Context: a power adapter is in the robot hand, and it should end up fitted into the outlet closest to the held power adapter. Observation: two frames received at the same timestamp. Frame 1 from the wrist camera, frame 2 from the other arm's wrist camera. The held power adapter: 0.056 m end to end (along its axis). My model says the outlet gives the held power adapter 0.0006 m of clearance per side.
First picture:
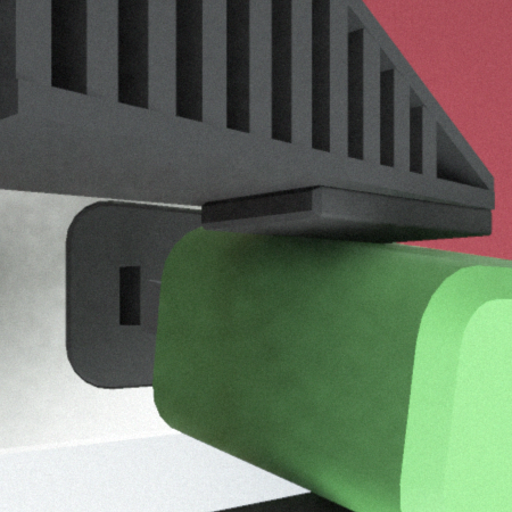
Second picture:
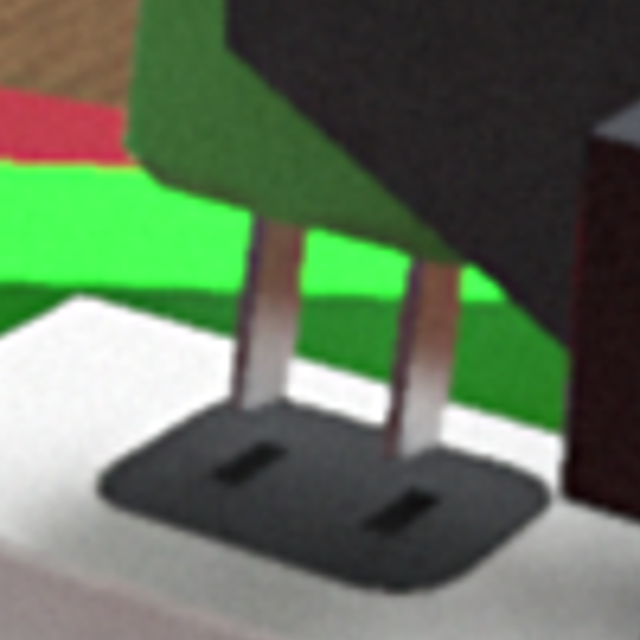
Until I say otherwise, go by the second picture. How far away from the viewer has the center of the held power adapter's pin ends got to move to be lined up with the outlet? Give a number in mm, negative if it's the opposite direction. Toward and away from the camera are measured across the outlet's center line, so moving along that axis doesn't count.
-1
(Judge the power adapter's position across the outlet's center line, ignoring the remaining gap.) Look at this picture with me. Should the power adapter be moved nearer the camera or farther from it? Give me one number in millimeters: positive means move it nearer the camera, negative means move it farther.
+1 mm
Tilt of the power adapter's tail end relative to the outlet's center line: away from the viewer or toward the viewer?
Away
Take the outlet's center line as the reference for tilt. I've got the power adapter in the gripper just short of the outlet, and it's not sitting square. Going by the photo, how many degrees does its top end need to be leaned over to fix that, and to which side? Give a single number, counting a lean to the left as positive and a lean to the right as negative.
4.7°
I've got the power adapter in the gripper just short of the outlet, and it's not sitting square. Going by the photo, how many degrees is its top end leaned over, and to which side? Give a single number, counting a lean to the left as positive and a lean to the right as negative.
-4.7°
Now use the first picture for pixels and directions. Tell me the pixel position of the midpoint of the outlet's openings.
(175, 296)
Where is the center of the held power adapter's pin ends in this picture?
(194, 305)
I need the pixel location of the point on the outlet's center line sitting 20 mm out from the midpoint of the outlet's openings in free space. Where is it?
(270, 293)
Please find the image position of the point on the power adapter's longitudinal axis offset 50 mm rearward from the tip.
(498, 388)
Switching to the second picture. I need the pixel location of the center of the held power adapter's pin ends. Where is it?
(332, 429)
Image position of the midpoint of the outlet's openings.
(324, 487)
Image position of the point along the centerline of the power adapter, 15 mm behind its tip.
(359, 223)
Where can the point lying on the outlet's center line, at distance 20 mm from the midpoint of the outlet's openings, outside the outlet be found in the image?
(336, 222)
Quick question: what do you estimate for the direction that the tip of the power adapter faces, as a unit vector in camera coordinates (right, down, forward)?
[-0.12, 0.98, 0.16]
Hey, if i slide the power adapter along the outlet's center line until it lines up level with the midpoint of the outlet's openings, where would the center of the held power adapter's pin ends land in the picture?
(329, 479)
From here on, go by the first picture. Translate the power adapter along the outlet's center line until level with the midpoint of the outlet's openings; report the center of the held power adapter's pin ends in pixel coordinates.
(178, 305)
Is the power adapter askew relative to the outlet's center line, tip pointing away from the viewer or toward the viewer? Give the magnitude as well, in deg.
Away, 0.5°
